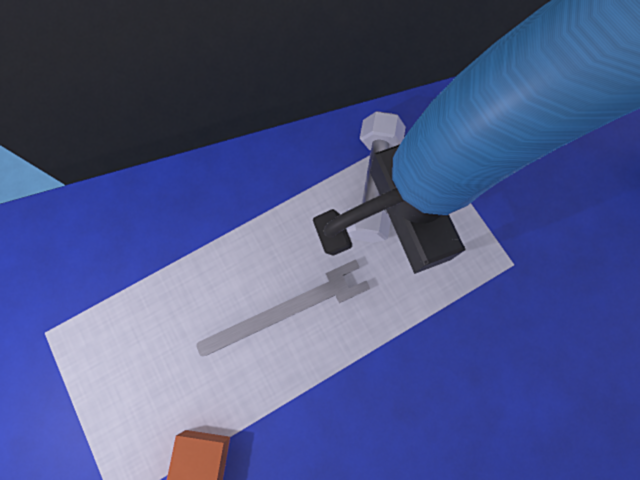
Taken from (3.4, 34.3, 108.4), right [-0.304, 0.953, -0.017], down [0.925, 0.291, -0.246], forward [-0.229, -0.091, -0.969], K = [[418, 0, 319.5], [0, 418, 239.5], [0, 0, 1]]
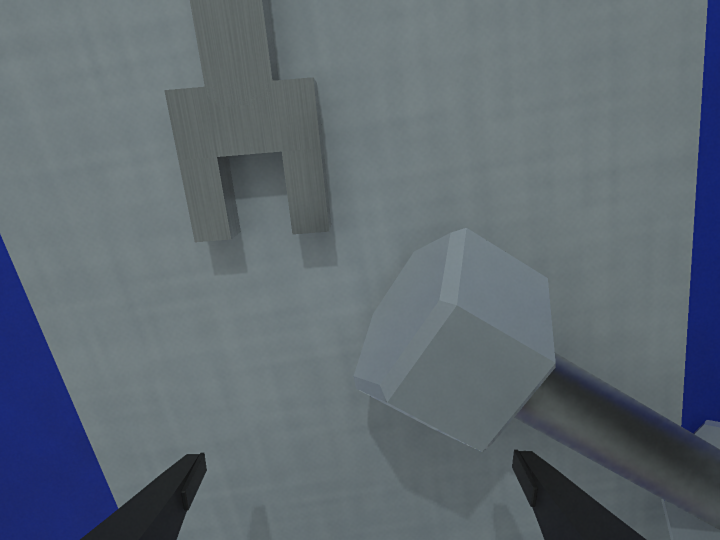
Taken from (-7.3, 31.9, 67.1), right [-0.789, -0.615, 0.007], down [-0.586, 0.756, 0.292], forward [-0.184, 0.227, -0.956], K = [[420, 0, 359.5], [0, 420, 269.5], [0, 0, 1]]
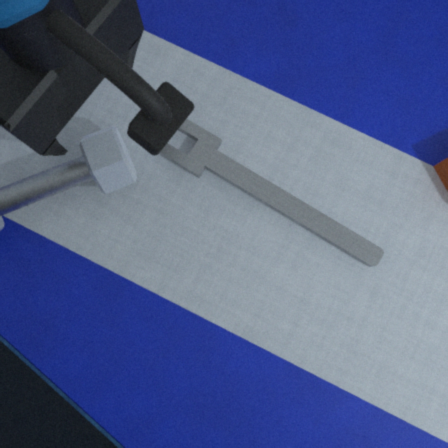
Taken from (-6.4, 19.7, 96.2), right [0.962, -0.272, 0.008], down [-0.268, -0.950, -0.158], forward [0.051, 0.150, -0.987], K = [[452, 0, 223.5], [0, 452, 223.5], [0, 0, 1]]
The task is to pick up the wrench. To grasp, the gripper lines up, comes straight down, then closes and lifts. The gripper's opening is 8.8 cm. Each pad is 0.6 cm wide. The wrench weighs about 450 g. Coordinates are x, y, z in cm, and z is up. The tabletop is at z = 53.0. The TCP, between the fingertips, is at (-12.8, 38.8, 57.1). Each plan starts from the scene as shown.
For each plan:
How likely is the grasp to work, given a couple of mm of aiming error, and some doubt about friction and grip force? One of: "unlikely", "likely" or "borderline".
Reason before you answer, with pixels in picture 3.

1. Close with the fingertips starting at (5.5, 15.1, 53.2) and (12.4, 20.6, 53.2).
Open fingertips: (356, 309) and (405, 233)
Their height above the table: 0.2 cm
Way in: clear.
Between the pads: nothing. They close 0.5 cm to the side of it.
Answer: unlikely

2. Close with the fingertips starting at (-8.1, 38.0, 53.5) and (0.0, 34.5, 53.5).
Open fingertips: (153, 121) and (241, 132)
Their height above the table: 0.5 cm
Way in: clear.
The fingers overlap it by 0.6 cm from their tips.
They meet a corner or a slope.
That's too steep for friction to hold.
Answer: unlikely

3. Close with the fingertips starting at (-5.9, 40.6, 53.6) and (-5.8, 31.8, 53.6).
Open fingertips: (168, 91) and (192, 173)
Their height above the table: 0.6 cm
Way in: a finger hits the wrench at (195, 172).
Answer: unlikely
